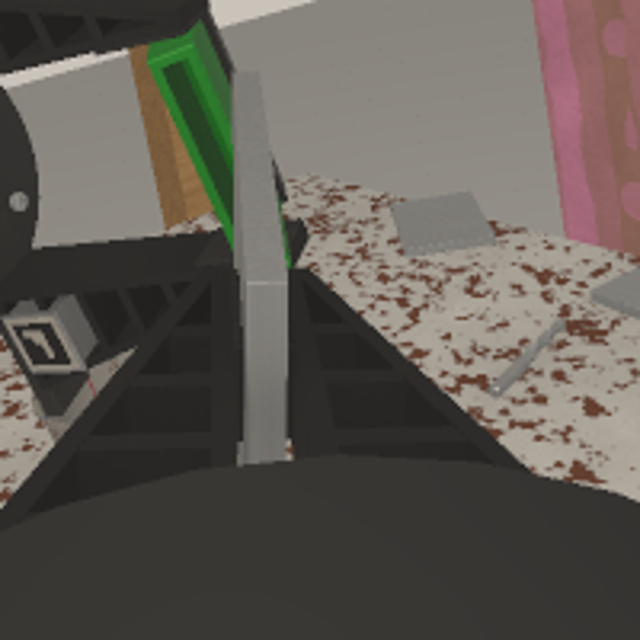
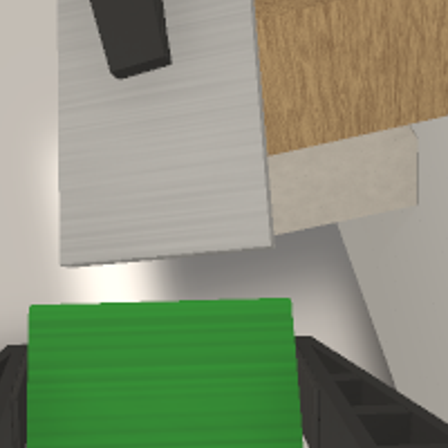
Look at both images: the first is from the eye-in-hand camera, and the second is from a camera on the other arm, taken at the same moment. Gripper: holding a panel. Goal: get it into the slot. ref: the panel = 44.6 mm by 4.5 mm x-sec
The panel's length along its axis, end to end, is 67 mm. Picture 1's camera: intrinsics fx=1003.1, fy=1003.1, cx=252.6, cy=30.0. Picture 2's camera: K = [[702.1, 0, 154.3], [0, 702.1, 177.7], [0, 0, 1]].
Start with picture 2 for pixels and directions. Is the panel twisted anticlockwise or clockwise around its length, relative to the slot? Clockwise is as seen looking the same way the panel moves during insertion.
clockwise
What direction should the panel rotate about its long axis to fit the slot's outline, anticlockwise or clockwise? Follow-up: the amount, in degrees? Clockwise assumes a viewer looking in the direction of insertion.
anticlockwise, 21.8 deg
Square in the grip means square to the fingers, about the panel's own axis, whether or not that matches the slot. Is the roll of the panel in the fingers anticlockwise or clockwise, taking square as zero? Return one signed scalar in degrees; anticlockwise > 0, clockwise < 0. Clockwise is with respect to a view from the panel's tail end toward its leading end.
0.0
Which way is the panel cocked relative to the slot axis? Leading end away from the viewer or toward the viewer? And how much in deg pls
away, 0.9 deg
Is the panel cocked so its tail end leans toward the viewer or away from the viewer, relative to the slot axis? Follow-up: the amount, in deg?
toward, 0.9 deg
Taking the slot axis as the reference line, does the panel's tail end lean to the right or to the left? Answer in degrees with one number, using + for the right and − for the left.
-0.6
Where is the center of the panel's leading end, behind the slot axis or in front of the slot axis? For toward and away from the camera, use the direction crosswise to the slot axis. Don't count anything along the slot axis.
behind
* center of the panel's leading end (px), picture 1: (245, 191)
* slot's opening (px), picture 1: (222, 170)
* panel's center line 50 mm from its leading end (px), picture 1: (258, 366)
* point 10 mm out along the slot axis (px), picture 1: (223, 194)
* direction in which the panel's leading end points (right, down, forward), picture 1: [-0.04, -0.29, 0.95]
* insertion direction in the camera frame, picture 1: [-0.06, -0.30, 0.95]
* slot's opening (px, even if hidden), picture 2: (160, 303)
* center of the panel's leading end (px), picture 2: (163, 257)
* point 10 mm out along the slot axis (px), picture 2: (158, 251)
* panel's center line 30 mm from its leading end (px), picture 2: (157, 117)
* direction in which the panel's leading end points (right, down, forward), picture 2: [0.04, 0.97, -0.25]
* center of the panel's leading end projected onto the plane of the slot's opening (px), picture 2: (165, 304)
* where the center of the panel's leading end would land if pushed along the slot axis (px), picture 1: (243, 168)
